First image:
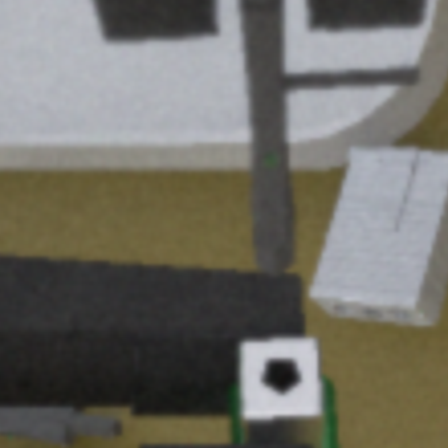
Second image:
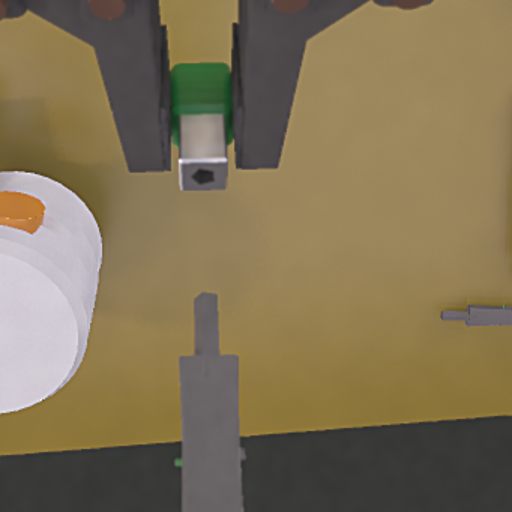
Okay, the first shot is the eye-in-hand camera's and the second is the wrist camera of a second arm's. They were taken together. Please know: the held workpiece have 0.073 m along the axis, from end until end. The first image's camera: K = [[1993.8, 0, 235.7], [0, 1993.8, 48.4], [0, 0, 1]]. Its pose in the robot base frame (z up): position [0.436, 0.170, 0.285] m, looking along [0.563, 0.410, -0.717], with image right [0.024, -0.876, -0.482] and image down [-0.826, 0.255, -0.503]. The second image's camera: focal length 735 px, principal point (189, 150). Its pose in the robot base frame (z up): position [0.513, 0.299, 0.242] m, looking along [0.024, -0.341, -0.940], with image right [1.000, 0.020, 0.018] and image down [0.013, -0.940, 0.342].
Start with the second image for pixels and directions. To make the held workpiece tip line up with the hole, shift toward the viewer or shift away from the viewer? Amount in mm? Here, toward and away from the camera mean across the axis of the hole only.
0 mm
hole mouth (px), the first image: (281, 375)
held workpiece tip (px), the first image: (275, 259)
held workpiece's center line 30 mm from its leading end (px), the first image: (265, 67)
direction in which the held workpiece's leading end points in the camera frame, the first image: [0.04, 0.56, 0.82]
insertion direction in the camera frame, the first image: [0.04, 0.56, 0.82]
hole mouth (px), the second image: (203, 176)
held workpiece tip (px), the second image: (206, 298)
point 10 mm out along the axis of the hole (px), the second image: (204, 224)
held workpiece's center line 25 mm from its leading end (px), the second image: (211, 475)
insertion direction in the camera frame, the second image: [-0.01, -0.72, 0.69]
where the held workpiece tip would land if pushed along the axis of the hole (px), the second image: (203, 176)
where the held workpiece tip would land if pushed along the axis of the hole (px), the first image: (281, 375)
